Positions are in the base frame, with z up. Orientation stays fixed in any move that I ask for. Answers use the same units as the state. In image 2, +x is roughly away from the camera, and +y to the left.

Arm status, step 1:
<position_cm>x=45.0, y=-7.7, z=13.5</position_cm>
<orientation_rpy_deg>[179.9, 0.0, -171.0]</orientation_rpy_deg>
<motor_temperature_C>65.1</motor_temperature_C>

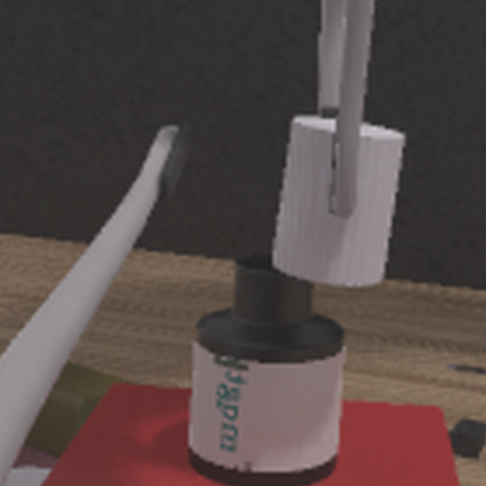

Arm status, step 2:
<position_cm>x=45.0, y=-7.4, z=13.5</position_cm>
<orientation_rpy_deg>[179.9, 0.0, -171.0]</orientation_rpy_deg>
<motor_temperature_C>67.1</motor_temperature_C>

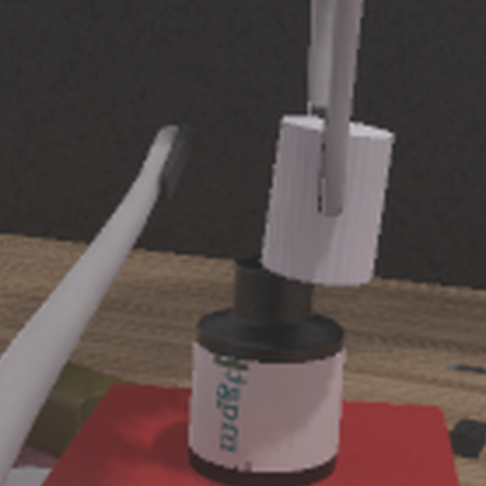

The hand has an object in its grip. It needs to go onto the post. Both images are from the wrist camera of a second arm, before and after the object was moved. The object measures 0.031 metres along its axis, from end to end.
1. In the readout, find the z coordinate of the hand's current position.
13.5
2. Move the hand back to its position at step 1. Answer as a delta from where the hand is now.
x=0.0, y=-0.3, z=0.0
